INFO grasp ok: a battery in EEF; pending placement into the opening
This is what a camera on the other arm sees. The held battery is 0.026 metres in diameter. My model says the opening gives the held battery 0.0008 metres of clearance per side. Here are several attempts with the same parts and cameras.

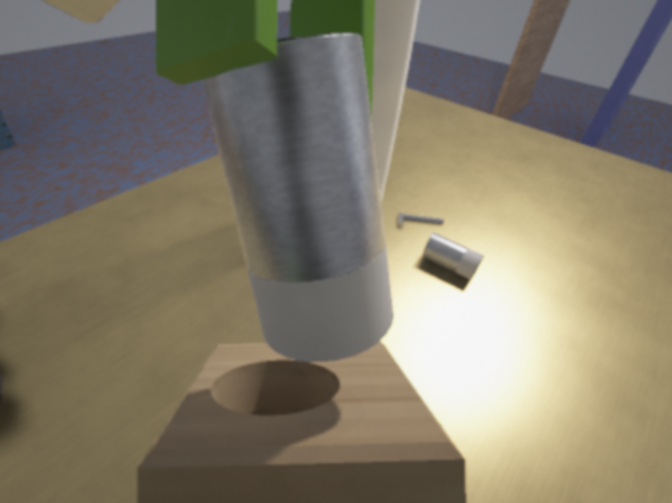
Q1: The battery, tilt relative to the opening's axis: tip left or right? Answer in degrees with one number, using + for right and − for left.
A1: 9
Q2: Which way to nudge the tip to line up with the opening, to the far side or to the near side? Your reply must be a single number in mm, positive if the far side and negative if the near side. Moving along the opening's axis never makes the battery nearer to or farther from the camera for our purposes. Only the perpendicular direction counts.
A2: 6.8
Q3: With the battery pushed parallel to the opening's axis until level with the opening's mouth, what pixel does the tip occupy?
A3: [329, 396]

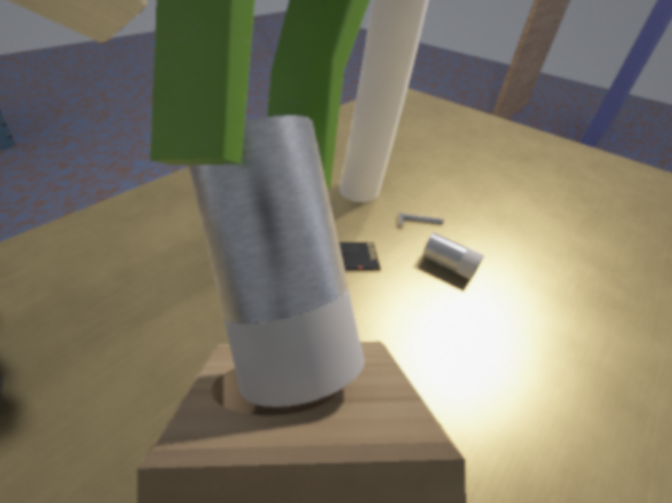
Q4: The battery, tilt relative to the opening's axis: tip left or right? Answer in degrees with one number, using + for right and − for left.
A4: 11
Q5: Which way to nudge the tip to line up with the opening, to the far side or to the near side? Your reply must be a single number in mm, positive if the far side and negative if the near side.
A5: 4.0
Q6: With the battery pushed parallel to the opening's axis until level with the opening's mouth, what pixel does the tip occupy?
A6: [302, 390]

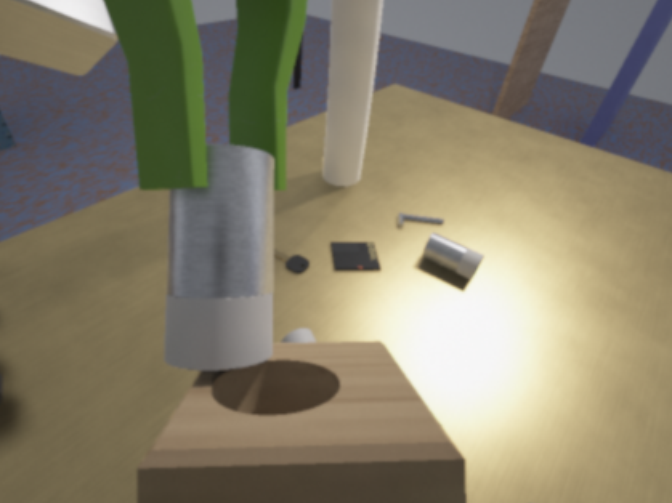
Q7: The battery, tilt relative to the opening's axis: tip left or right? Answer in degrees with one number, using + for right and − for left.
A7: -2
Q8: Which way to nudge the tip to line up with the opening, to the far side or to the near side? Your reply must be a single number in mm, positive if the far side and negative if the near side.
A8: -14.0
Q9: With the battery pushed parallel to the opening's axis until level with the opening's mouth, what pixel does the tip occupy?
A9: [220, 363]

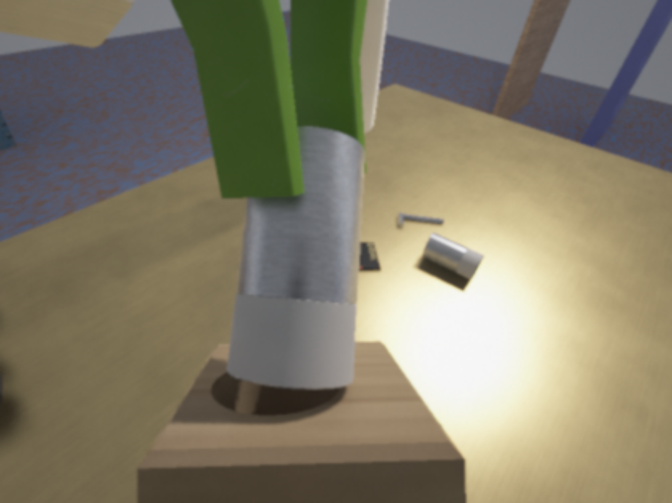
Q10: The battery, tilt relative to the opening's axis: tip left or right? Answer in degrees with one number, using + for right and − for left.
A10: -7
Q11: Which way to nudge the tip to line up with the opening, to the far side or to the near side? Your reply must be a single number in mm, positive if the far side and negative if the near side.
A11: 3.4
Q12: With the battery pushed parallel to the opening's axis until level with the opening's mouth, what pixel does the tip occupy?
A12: [290, 389]

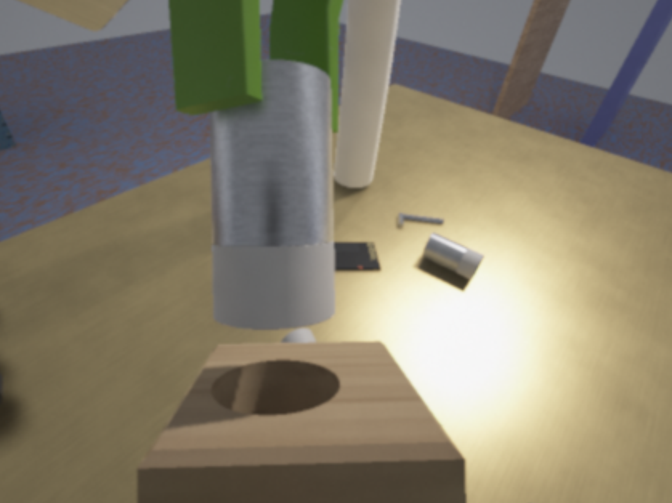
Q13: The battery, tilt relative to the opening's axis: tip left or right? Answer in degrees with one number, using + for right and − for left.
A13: 0
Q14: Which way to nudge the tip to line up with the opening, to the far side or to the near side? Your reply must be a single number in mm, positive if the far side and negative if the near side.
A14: 0.0
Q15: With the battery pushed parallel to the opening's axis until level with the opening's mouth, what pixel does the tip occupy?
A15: [276, 383]
